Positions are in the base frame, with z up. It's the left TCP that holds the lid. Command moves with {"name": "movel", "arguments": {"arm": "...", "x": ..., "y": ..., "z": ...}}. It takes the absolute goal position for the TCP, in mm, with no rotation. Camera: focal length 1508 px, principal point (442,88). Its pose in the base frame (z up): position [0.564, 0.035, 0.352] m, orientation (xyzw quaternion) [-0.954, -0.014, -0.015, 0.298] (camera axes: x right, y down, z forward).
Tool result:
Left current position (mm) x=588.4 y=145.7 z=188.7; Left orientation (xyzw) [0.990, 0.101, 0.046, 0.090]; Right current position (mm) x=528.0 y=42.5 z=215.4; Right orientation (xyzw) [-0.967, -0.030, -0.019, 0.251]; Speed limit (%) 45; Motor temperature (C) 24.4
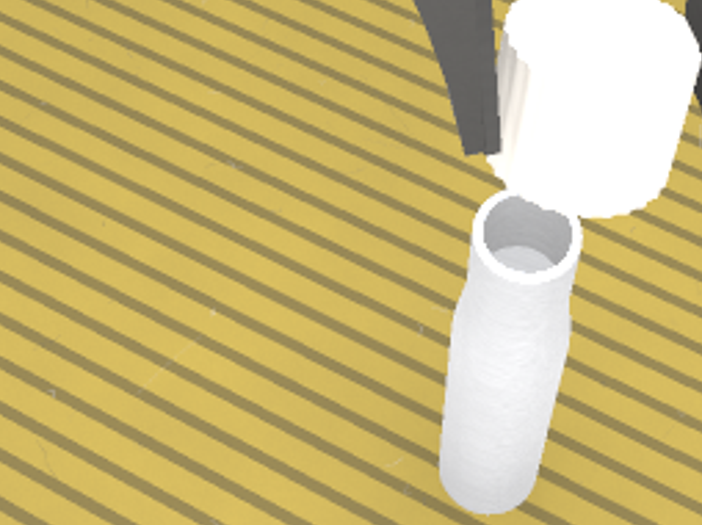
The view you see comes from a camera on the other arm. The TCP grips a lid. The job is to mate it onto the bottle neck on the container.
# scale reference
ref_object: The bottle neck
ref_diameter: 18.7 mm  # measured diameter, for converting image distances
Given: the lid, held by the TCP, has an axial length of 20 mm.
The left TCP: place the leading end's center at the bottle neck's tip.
{"name": "movel", "arguments": {"arm": "left", "x": 586.5, "y": 162.5, "z": 136.4}}
